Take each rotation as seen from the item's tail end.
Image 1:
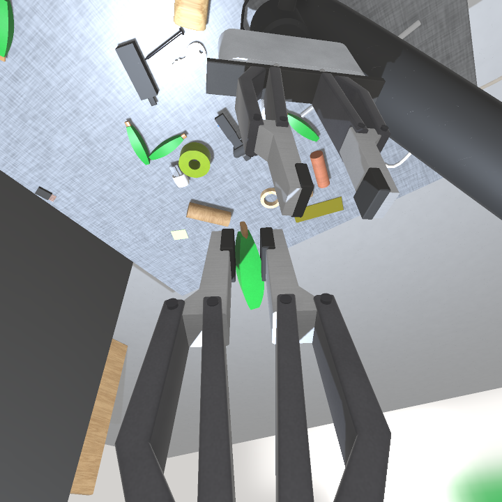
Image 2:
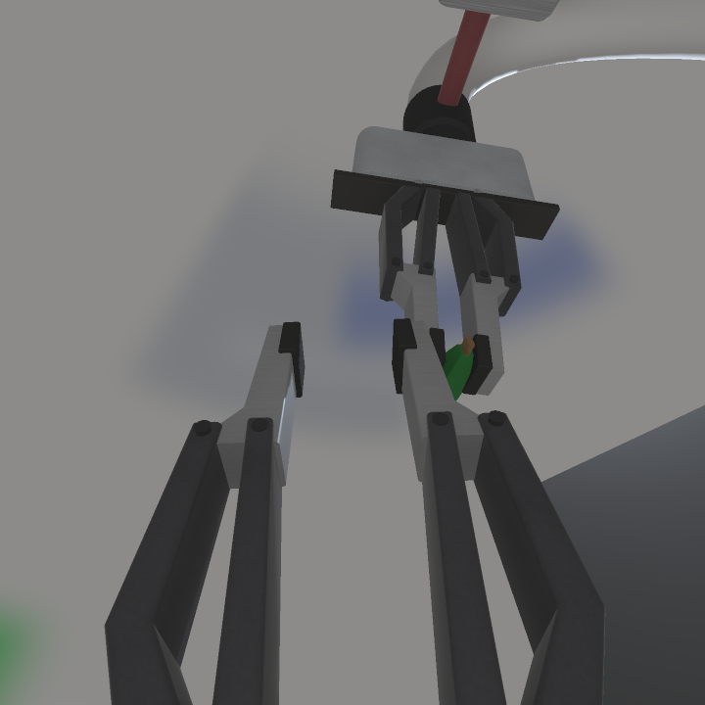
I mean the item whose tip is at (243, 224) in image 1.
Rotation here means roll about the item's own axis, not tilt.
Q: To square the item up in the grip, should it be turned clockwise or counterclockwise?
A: counterclockwise
